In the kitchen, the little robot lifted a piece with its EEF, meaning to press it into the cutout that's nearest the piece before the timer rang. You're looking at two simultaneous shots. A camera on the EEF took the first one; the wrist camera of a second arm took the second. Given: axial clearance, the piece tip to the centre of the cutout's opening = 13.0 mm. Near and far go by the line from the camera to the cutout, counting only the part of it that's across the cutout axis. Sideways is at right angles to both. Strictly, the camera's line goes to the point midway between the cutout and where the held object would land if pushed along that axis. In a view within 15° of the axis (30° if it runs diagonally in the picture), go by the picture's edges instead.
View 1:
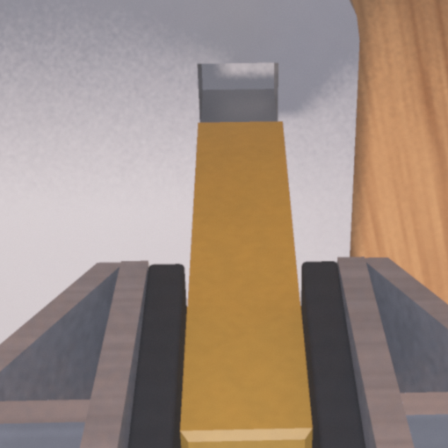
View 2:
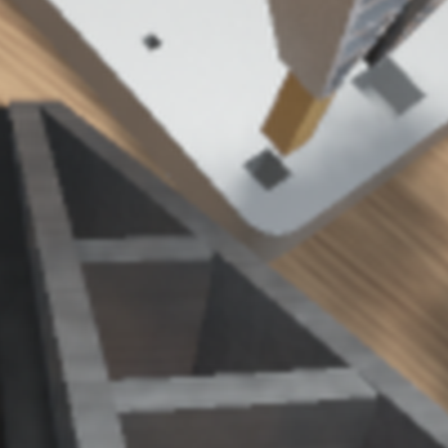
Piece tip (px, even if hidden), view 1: (241, 158)
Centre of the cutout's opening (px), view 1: (238, 101)
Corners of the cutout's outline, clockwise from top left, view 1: (197, 63), (278, 62), (278, 137), (200, 138)
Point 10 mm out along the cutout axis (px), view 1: (239, 145)
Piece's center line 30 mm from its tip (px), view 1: (244, 357)
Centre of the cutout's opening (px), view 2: (267, 169)
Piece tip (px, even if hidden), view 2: (284, 137)
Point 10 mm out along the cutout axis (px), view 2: (280, 144)
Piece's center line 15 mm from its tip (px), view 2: (305, 94)
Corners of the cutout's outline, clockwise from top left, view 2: (241, 164), (268, 146), (293, 174), (266, 192)
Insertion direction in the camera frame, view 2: [-0.01, 0.49, 0.87]
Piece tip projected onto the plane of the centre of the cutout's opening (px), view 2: (267, 170)
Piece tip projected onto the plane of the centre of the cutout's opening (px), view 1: (239, 100)
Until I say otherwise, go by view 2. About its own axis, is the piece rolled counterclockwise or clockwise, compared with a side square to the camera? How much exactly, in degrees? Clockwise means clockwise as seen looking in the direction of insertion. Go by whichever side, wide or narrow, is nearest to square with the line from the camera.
Can't tell exactly from this view: somewhere between 54° clockwise and 18° clockwise. A closer look or another angle would help.
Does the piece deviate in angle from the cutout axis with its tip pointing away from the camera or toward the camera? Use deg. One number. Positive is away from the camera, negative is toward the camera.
0
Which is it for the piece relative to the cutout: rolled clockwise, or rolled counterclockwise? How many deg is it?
0°
